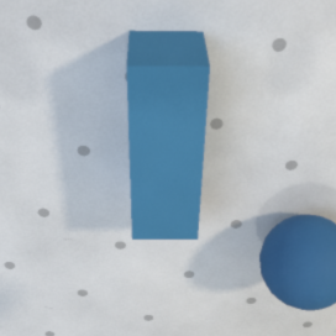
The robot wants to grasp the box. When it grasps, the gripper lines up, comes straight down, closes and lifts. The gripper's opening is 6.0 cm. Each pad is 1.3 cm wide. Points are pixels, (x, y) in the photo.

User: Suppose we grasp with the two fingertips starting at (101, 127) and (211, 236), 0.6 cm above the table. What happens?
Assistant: It slips out as the fingers close.
